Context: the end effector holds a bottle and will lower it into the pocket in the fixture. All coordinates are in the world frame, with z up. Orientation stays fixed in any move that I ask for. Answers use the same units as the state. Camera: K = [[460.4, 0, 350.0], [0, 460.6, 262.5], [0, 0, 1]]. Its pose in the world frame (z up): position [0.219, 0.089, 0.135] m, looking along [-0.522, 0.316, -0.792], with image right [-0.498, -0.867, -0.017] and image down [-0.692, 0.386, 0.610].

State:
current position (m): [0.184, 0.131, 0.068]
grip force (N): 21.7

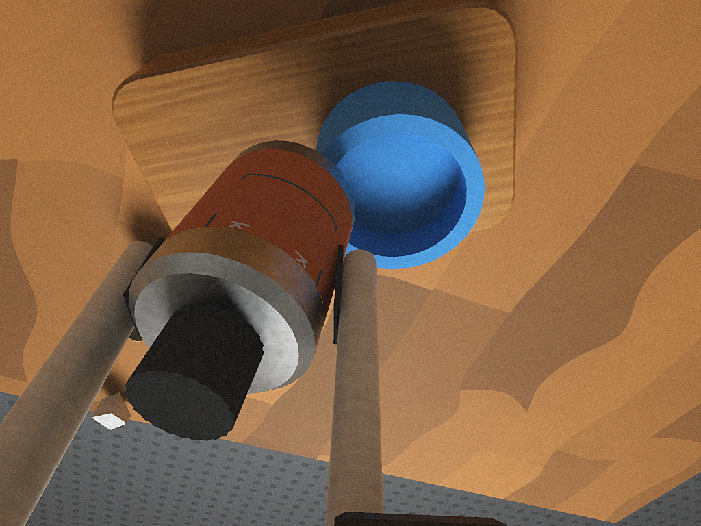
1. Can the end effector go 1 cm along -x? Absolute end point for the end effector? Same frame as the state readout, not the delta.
[0.174, 0.131, 0.068]

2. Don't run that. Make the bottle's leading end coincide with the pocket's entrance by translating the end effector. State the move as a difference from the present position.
[-0.012, -0.020, -0.002]
